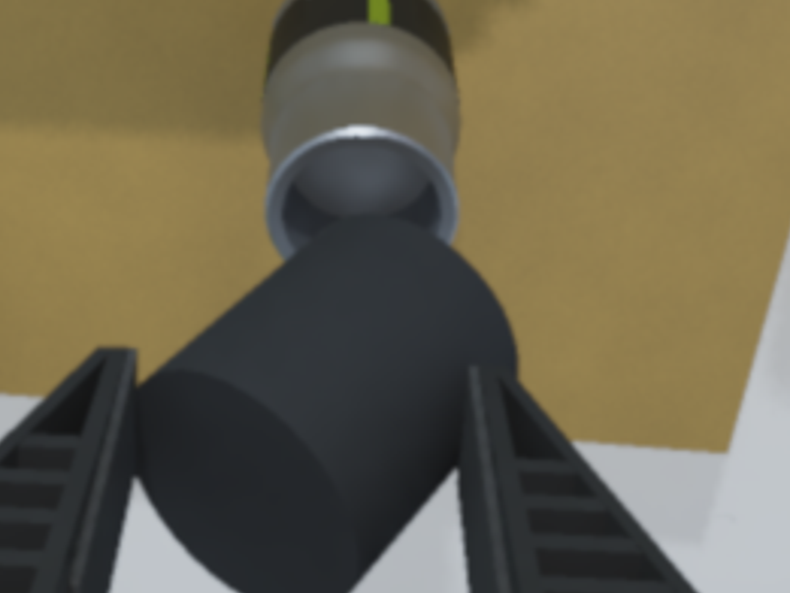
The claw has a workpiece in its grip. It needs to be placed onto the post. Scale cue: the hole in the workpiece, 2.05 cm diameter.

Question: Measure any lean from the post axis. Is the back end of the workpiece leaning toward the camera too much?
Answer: No
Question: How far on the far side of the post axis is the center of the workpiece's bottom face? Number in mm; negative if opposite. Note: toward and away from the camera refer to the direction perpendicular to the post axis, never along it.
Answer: 5.8
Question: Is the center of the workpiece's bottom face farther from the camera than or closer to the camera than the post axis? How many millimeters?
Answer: Farther, 5.8 mm
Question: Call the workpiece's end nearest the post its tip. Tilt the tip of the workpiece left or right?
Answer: Left
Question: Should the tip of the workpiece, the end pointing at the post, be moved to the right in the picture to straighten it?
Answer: No
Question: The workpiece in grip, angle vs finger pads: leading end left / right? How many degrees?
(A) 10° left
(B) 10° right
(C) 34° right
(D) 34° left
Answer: C
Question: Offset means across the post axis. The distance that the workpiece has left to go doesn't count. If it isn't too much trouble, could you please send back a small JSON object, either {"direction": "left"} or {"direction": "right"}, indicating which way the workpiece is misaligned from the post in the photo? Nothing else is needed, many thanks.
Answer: {"direction": "right"}
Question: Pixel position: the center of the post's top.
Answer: (361, 215)
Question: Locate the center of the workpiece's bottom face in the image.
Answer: (408, 324)
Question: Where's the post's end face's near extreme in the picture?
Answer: (358, 133)
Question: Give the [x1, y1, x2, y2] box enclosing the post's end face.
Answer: [268, 133, 455, 292]
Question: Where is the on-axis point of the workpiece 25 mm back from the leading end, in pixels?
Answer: (251, 479)
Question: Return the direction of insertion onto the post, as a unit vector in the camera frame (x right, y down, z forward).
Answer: [0.01, -0.45, 0.89]
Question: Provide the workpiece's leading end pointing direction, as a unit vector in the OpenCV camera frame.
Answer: [0.57, -0.42, 0.71]
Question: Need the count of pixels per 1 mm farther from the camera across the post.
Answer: 8.3
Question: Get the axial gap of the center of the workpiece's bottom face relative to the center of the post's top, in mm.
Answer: 10.9 mm
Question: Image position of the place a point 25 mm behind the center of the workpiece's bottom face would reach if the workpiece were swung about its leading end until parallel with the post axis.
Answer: (418, 506)
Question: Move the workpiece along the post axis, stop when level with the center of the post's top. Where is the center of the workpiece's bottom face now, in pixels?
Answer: (404, 261)
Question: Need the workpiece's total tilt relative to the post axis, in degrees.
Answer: 34°
